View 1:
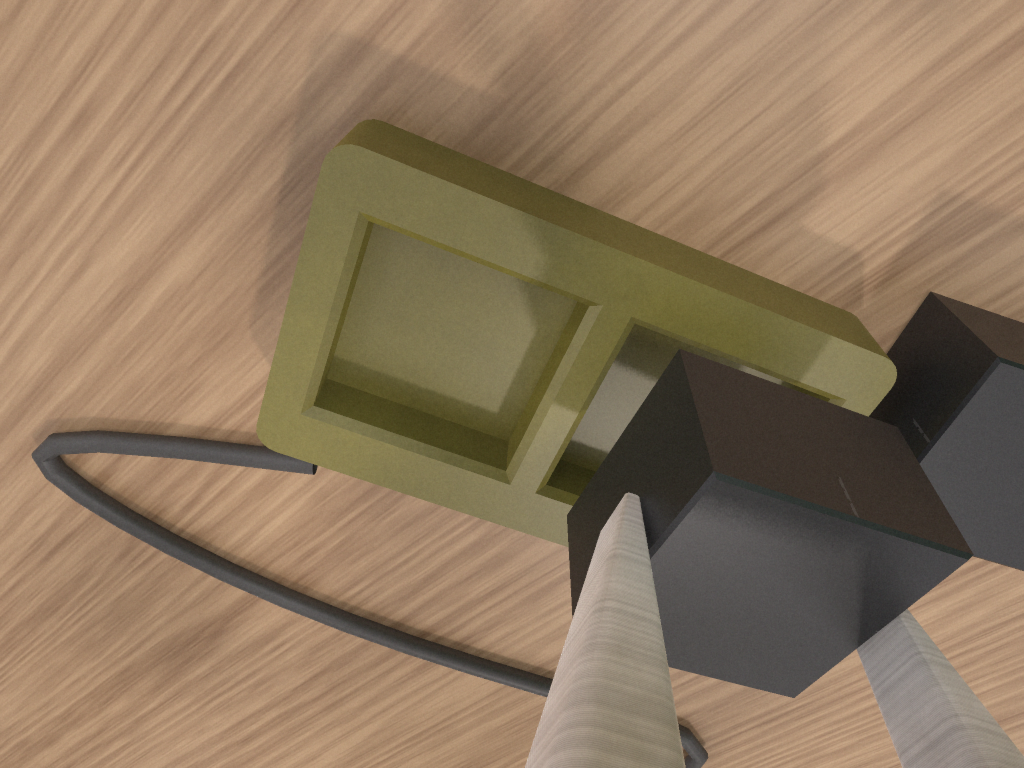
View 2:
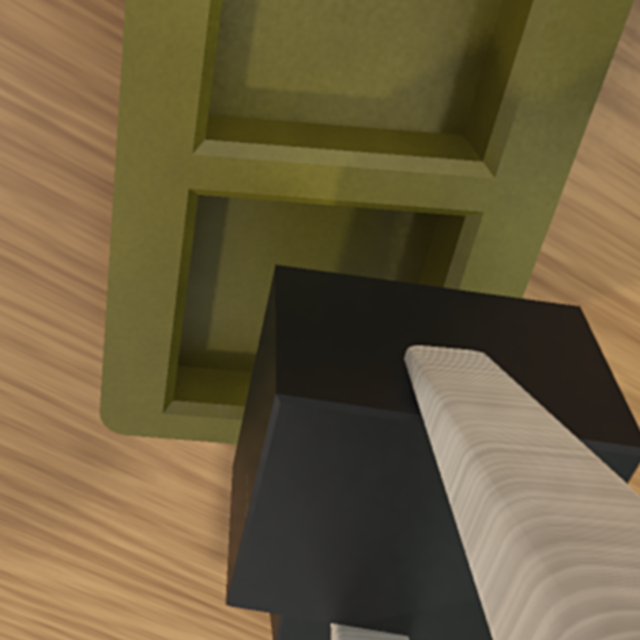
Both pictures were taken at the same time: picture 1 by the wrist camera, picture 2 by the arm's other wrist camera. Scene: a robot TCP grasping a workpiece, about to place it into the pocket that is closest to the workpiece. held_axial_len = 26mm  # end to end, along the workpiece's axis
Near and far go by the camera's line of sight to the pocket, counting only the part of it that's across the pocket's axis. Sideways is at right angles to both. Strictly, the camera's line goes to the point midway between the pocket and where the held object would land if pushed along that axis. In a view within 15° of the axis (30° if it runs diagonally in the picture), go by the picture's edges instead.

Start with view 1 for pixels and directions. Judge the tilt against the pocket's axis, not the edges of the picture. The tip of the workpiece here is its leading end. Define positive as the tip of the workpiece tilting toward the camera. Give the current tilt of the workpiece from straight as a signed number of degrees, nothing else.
6

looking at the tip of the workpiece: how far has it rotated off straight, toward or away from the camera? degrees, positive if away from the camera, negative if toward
-6°

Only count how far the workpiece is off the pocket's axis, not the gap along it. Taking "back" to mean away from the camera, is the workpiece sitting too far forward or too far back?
too far forward

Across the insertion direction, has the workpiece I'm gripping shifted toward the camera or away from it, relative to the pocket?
It has shifted toward the camera.

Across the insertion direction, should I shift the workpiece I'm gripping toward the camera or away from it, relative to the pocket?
I should shift it away from the camera.

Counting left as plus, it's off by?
-5.5 mm
